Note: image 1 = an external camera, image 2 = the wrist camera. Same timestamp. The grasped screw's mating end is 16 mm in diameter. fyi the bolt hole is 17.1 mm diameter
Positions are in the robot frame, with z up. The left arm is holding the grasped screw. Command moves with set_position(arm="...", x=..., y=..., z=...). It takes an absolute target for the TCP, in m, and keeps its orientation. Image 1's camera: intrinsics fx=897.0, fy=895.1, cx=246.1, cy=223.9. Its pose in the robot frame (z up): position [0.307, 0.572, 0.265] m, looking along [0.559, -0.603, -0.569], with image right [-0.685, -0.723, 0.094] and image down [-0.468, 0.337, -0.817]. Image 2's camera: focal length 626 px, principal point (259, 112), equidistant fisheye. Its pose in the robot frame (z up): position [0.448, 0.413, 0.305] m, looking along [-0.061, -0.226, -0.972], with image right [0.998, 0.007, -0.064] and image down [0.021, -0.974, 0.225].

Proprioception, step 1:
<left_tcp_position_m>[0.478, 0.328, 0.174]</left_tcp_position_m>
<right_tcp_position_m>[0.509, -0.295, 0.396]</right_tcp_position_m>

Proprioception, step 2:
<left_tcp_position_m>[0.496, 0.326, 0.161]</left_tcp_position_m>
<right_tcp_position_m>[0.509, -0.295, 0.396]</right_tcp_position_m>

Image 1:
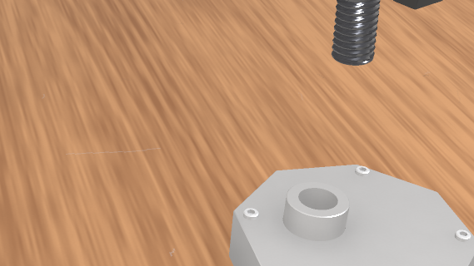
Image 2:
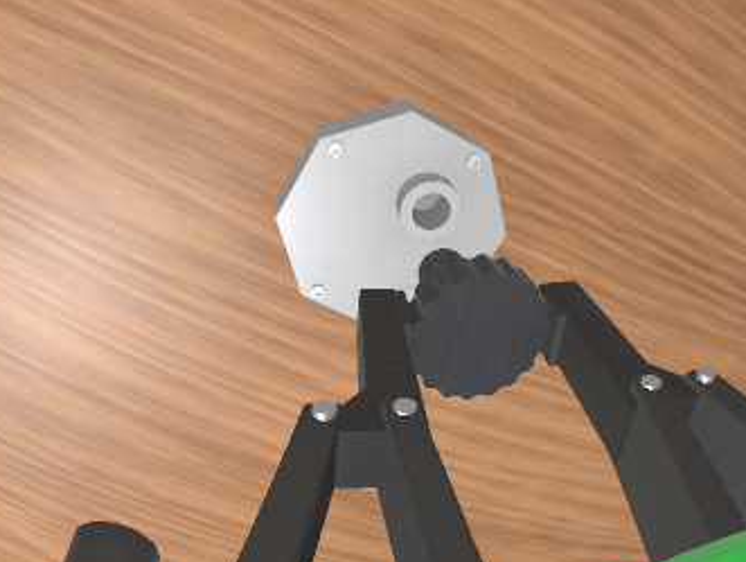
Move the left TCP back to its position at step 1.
set_position(arm="left", x=0.478, y=0.328, z=0.174)
